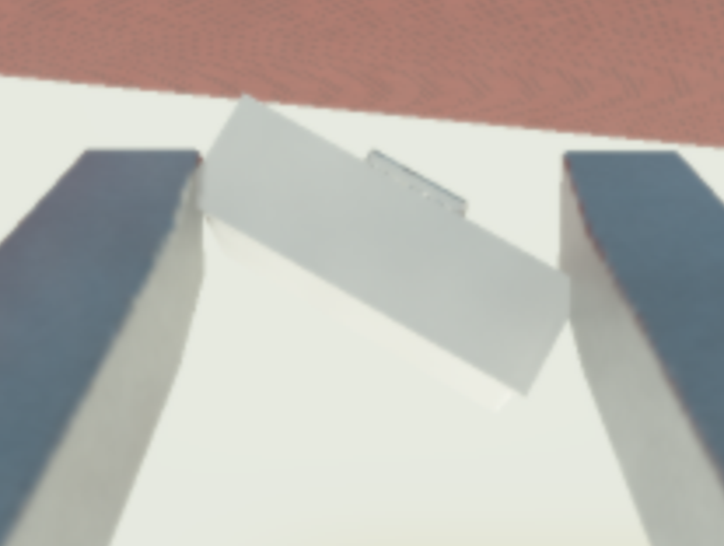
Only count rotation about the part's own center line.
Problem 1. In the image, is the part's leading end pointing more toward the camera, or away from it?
Away
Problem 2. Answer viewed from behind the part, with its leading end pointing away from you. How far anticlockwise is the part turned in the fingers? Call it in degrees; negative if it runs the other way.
-30
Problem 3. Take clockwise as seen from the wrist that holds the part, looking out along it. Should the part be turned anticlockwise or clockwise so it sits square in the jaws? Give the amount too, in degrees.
Anticlockwise, 30 degrees
